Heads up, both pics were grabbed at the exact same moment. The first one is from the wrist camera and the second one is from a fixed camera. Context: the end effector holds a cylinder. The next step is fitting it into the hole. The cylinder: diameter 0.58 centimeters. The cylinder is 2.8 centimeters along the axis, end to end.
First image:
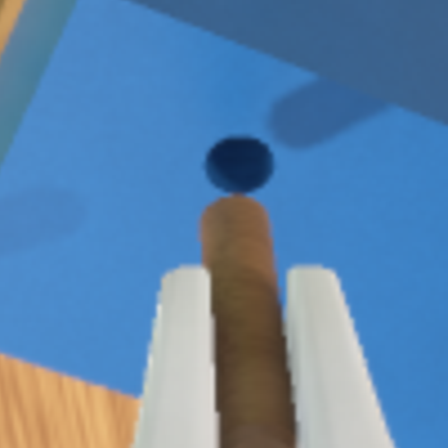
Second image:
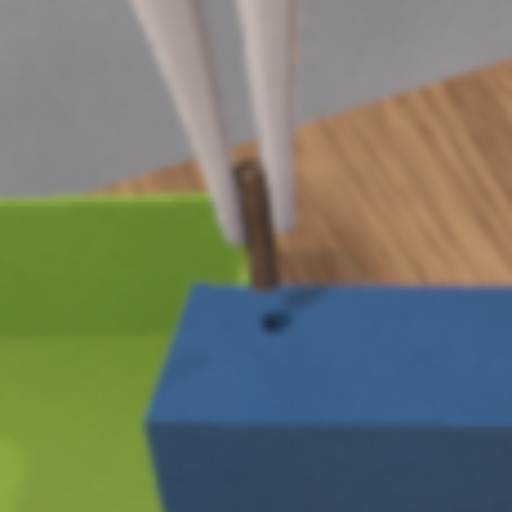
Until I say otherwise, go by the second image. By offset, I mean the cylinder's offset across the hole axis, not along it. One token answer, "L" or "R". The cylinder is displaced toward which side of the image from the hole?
L
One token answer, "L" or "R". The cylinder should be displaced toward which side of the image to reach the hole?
R
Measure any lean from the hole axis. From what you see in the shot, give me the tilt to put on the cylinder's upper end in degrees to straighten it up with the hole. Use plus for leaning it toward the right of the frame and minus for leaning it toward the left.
-1.8°
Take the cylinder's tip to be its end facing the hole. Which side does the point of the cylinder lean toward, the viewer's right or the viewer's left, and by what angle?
The viewer's left, 1.8°
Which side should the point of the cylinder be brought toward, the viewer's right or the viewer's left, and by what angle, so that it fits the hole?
The viewer's right, 1.8°
